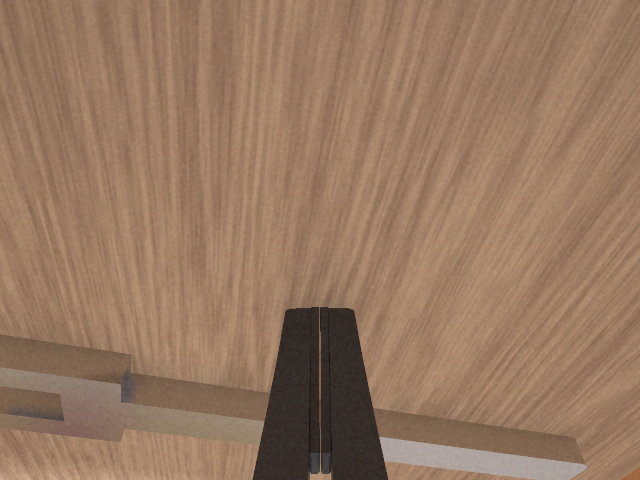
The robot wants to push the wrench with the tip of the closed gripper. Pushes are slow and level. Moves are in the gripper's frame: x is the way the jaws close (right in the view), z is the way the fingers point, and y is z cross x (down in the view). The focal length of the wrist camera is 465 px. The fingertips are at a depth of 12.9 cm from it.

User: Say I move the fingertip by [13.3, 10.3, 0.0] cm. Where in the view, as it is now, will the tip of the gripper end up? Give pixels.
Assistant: [633, 470]

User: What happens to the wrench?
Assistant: It slides along with almost no turn.
